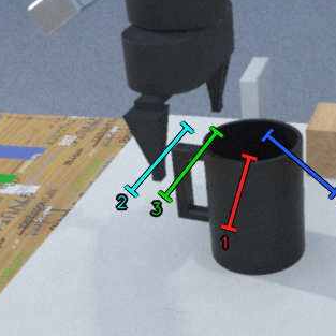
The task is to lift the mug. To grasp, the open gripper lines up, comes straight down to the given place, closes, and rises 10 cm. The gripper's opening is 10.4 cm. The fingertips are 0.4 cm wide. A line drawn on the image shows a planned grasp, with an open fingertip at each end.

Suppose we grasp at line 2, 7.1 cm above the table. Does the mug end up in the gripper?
No.
